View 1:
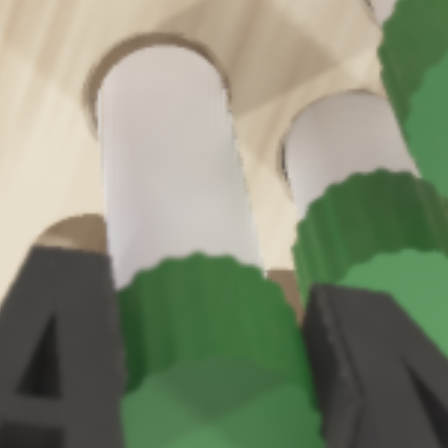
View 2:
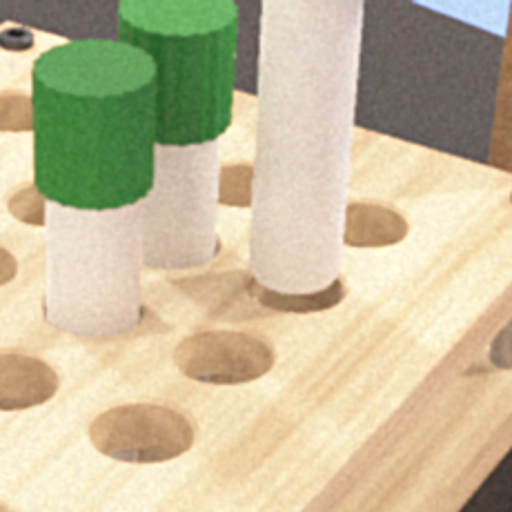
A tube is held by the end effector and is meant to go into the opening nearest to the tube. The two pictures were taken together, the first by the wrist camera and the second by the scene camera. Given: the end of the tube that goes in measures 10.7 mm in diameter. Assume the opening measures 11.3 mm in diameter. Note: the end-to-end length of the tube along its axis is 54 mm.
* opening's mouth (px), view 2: [296, 284]
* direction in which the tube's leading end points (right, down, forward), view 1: [0.01, -0.49, 0.87]
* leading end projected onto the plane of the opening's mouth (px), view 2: [292, 287]
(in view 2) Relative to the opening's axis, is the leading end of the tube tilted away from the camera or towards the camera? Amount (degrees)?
0°
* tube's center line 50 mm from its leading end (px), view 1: [208, 416]
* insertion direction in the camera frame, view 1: [0.01, -0.50, 0.87]
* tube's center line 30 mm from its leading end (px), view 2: [310, 34]
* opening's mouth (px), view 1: [156, 99]
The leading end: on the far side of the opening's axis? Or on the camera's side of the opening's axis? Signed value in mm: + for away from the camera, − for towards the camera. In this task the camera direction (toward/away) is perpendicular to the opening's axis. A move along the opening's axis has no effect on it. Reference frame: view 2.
-0.6
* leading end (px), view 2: [294, 271]
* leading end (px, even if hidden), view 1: [161, 102]
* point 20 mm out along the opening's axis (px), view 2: [307, 132]
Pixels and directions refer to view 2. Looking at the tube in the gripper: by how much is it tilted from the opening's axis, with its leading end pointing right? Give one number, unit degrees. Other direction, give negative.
0
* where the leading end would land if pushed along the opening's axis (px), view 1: [160, 92]
